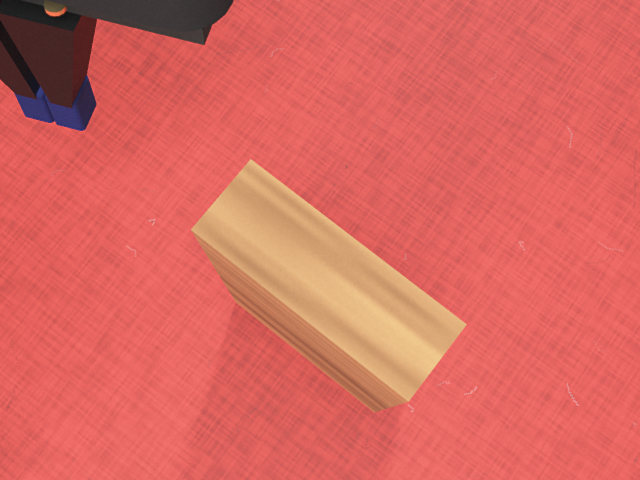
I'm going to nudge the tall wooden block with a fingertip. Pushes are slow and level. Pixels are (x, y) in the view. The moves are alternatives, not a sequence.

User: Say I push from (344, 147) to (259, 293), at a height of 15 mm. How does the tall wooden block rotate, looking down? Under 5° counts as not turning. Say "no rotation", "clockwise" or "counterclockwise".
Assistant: counterclockwise

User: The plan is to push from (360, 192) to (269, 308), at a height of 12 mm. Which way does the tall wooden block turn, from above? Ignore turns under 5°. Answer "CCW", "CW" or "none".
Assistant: CCW

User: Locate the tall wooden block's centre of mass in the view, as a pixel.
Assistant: (324, 310)

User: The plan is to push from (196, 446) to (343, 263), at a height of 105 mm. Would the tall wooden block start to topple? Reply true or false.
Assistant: true

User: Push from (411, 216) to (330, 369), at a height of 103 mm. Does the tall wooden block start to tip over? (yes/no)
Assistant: yes

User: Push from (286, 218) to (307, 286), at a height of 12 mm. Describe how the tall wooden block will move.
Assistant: It slides, and turns counterclockwise by about 15° (seen from above).
